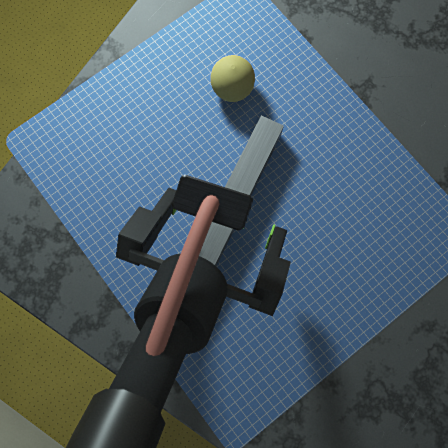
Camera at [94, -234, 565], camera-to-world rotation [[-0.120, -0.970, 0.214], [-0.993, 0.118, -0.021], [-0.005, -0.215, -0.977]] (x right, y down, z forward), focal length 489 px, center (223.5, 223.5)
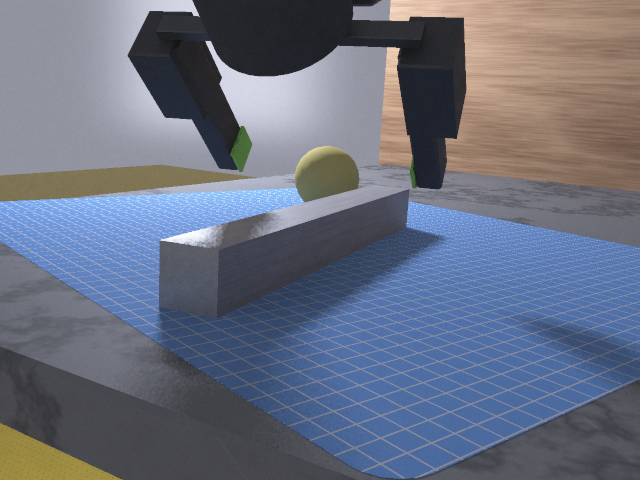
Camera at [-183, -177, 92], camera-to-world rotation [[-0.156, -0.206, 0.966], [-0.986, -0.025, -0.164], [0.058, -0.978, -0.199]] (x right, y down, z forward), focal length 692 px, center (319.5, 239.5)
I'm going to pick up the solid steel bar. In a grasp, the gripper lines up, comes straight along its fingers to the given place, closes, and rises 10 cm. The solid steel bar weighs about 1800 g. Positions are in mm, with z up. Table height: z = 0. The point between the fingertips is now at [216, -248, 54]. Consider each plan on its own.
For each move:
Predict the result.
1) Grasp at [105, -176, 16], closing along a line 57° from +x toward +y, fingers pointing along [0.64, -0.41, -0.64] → It swings in the fingers, since they grip too far from its center of mass.
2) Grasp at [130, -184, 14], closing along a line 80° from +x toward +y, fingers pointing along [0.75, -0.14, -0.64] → It swings in the fingers, since they grip too far from its center of mass.
